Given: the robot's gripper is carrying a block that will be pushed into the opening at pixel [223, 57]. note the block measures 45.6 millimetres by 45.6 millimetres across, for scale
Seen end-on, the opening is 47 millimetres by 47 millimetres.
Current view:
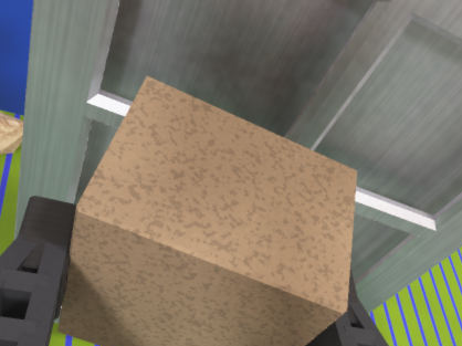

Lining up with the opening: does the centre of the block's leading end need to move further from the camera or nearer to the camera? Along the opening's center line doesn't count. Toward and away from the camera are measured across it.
nearer

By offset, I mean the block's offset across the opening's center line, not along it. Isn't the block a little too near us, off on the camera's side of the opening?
No

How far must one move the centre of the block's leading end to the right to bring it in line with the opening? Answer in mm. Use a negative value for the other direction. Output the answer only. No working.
-3.1

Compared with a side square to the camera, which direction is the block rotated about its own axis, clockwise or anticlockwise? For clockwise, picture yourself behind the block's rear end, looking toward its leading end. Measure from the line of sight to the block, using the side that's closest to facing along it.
clockwise

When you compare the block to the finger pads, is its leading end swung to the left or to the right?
right

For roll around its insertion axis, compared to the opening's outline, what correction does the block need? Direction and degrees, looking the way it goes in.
Clockwise 3°

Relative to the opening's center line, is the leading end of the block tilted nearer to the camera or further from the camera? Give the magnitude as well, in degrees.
further, 1°

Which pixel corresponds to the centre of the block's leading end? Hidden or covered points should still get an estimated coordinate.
(220, 195)

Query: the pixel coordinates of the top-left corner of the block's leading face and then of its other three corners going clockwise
(149, 77), (354, 169), (268, 275), (114, 214)

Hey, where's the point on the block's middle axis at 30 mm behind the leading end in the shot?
(188, 300)

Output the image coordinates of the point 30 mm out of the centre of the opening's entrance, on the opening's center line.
(210, 152)

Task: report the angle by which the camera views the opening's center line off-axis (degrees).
33°

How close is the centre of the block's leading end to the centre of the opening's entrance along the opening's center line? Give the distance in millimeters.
19.1 mm

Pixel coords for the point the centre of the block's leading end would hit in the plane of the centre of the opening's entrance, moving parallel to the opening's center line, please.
(226, 139)
